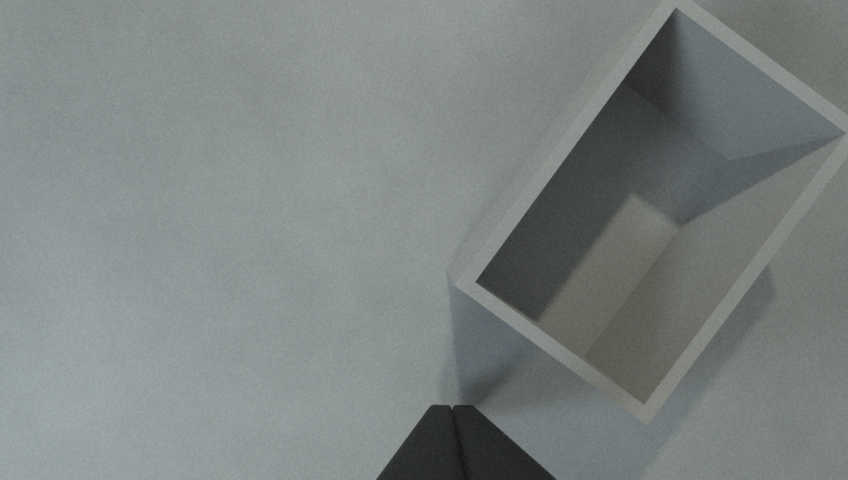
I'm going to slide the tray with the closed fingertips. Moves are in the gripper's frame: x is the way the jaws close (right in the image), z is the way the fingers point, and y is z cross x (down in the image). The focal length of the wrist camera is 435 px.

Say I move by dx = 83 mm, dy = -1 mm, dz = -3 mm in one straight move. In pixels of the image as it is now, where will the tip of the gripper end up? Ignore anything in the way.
(682, 420)

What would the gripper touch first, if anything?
Nothing
